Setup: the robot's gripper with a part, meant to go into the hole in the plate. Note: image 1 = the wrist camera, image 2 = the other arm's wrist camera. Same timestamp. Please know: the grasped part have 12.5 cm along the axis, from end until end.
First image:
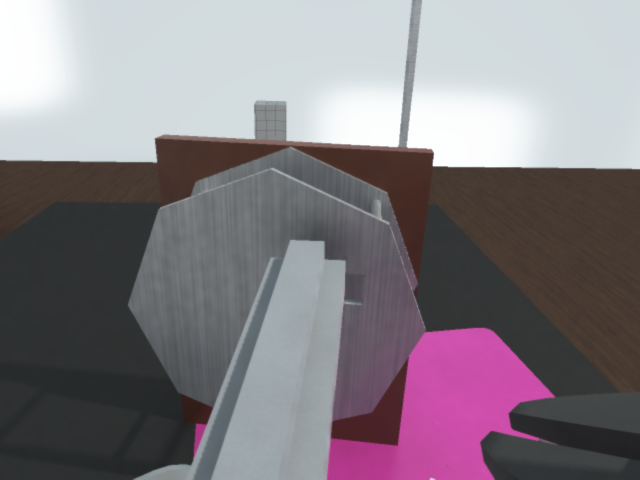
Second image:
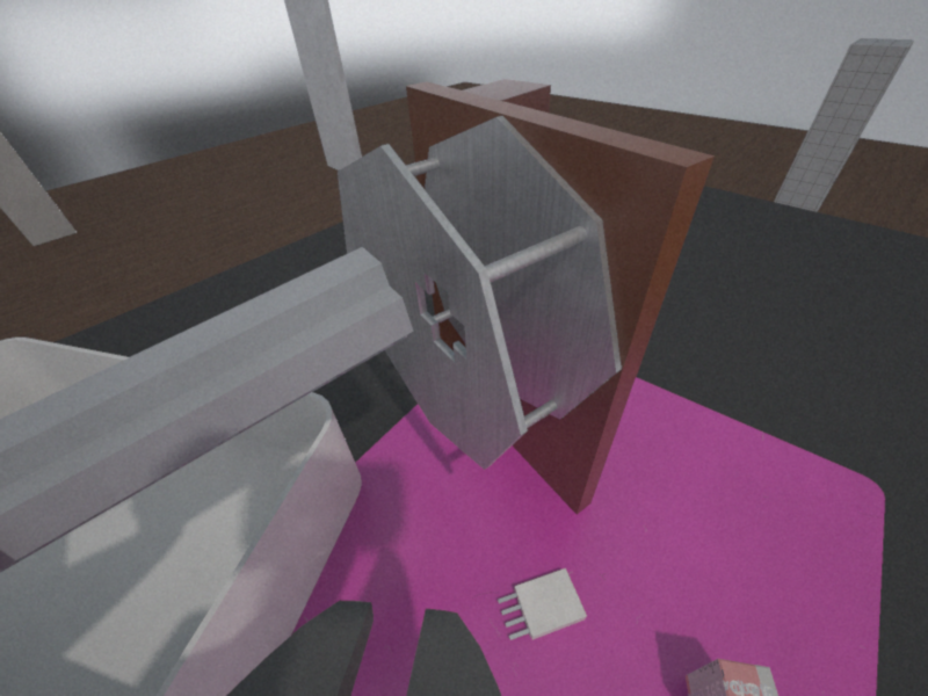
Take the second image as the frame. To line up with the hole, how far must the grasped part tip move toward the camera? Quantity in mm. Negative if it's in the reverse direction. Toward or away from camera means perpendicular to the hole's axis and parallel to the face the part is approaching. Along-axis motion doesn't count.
-3.2

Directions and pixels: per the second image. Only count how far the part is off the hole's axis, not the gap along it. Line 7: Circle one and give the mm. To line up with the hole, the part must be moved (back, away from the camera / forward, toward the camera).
Back, away from the camera, 3.2 mm

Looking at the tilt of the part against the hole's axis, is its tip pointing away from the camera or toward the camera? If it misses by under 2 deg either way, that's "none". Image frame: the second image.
toward
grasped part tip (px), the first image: [308, 273]
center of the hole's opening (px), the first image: [328, 287]
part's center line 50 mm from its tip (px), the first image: [288, 358]
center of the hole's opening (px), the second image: [440, 319]
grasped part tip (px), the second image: [385, 294]
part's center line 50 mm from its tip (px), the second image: [235, 373]
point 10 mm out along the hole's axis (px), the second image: [415, 331]
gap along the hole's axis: 15.2 mm
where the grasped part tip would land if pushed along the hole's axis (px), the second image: [425, 277]
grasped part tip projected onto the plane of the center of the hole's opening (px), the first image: [312, 257]
